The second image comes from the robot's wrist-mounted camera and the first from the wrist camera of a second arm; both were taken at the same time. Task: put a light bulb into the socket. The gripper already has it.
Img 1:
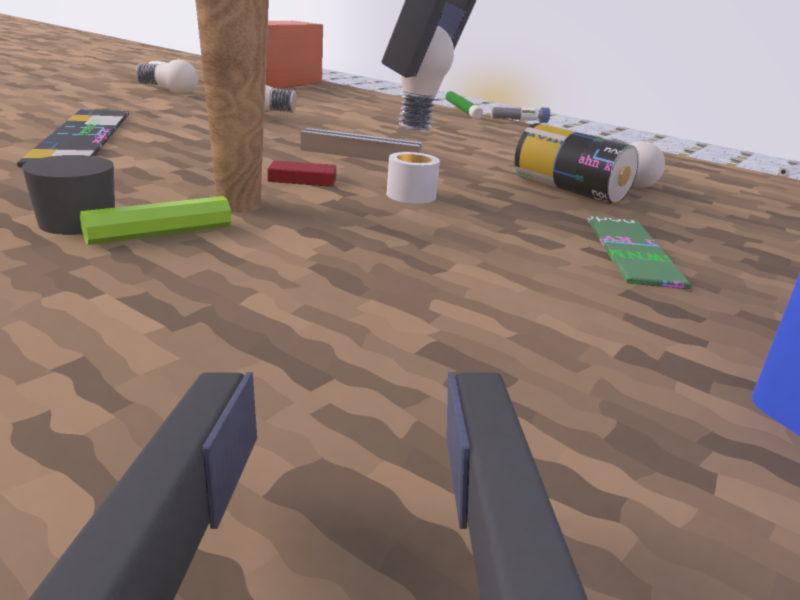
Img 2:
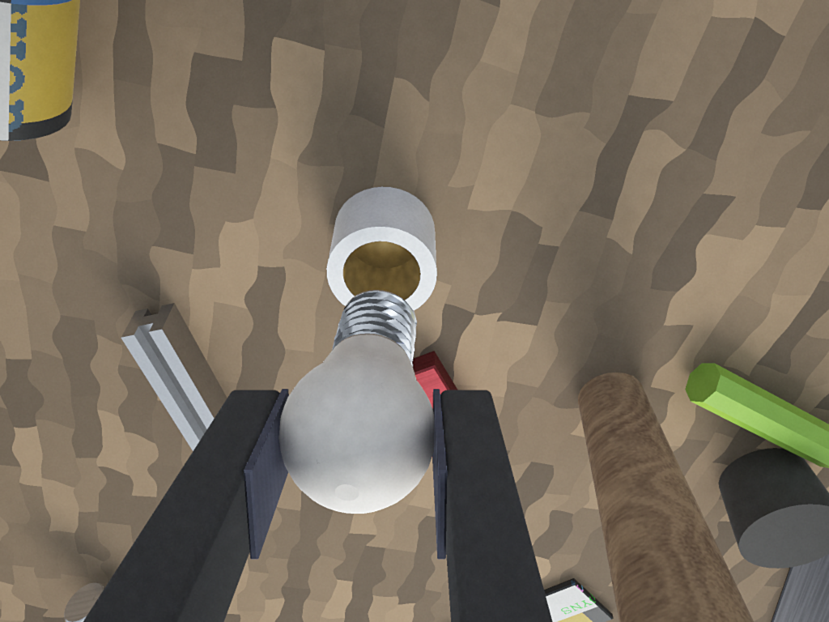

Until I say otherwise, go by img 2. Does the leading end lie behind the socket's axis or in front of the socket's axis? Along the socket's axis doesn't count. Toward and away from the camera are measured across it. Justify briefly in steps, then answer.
Img 2: leading end at (379,319), socket at (381,274)
Img 1: leading end at (414,127), socket at (414,158)
Let g be the gap along the axis, d the offset away from img 2's camera, and s the offset to the right in img 2
s ≈ 0.1 mm
In img 2 it looks 10.0 mm out along the axis: 0.56 g + 0.83 d = 10.0
In img 1 it looks 15.4 mm out along the axis: 0.97 g + 0.11 d - 0.21 s = 15.4
Solving: g = 15.7 mm, d = 1.4 mm
Answer: behind
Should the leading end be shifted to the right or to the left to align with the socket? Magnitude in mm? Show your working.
Leading end at (379,319), socket at (381,274)
Gap along the axis ≈ 15.7 mm
Pushed straight in, it lands at (381,280)
Its miss has a component of 0.4 px to the right
Scale that way ≈ 4.19 px/mm
Offset = 0.4 / 4.19 = 0.1 mm
Answer: left, 0.1 mm
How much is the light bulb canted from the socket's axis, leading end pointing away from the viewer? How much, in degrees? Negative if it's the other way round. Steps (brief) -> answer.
Leading end at (379,319)
30 mm back along its center line: (361,413)
If it were straight, that would be at (372,417)
The difference has a component of 3.3 px toward the viewer
At about 3.83 px/mm, that's 3.3 / 3.83 = 0.9 mm
Its back end leans asin(0.9 / 30) = 2° that way, so its leading end points away from the viewer
Answer: 2
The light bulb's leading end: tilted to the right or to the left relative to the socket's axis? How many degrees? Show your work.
Leading end at (379,319)
30 mm back along its center line: (361,413)
If it were straight, that would be at (372,417)
The difference has a component of 10.8 px to the left
At about 5.38 px/mm, that's 10.8 / 5.38 = 2.0 mm
Its back end leans asin(2.0 / 30) = 4° that way, so its leading end points to the right
Answer: right, 4°
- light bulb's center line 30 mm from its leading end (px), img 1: (423,65)
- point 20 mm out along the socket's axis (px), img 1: (418,119)
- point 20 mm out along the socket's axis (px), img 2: (378,326)
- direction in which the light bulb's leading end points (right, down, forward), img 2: [0.07, -0.57, 0.82]
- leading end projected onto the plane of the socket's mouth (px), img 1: (411,157)
